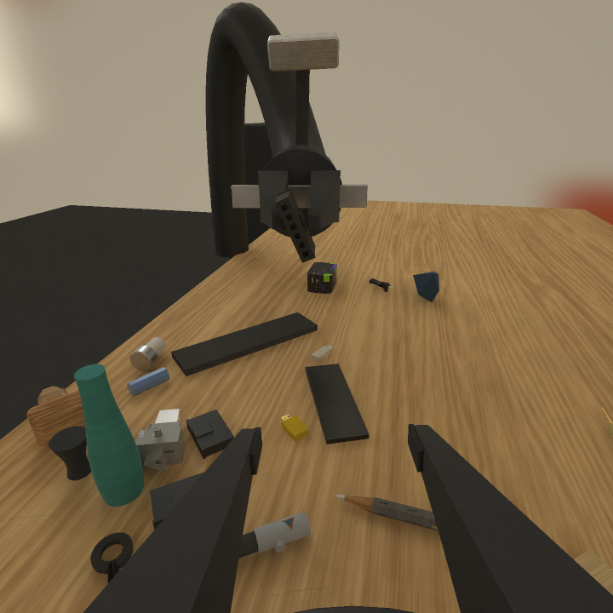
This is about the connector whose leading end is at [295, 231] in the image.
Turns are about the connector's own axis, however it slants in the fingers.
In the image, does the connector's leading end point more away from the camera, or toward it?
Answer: toward
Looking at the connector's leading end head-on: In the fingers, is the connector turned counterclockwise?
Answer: yes
